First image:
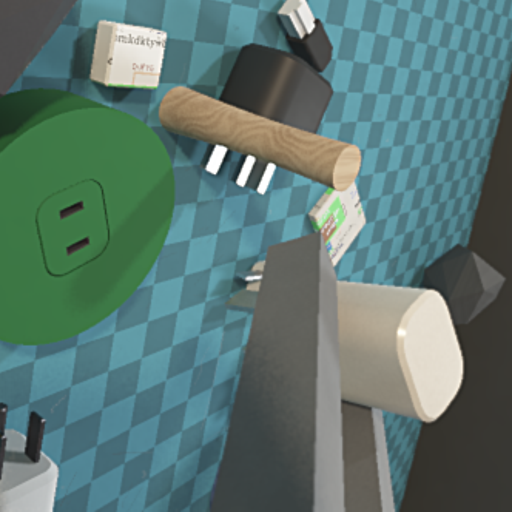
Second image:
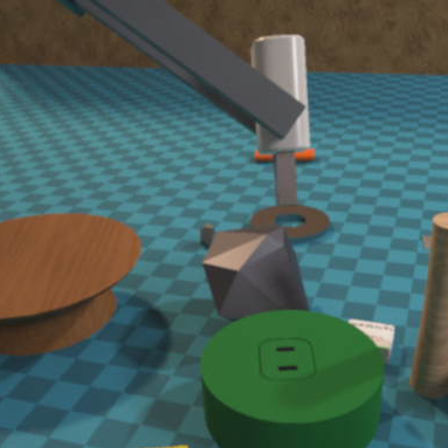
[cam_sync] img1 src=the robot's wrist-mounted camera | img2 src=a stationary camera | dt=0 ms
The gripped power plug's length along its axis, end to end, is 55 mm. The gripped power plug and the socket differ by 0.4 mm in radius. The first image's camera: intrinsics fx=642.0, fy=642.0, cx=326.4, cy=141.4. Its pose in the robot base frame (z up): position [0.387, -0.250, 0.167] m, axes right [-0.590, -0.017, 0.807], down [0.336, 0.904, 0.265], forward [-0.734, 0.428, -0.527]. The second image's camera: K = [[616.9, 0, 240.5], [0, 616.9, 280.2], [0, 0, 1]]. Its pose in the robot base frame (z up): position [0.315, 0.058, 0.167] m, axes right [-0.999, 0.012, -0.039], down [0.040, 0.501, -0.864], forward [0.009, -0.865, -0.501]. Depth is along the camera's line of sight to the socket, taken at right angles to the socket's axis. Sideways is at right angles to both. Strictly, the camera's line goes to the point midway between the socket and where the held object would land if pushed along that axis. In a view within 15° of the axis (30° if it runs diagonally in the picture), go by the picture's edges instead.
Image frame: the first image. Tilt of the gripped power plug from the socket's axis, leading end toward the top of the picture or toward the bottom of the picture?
Down
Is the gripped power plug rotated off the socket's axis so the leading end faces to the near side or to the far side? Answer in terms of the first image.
Far side
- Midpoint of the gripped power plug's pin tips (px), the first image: (242, 321)
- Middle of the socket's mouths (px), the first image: (74, 228)
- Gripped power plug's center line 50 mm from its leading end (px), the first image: (412, 351)
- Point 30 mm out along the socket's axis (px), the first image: (140, 264)
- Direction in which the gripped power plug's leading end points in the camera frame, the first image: [-0.74, 0.07, 0.67]
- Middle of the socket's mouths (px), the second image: (286, 358)
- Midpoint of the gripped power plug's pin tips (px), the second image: (286, 205)
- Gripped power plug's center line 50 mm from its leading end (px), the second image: (277, 58)
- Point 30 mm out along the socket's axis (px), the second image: (286, 295)
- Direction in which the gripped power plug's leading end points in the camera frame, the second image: [0.07, 0.99, 0.15]
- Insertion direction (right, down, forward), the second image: [0.04, 0.86, 0.50]
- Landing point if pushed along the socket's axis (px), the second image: (286, 358)
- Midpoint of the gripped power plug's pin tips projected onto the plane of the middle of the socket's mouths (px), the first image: (75, 228)
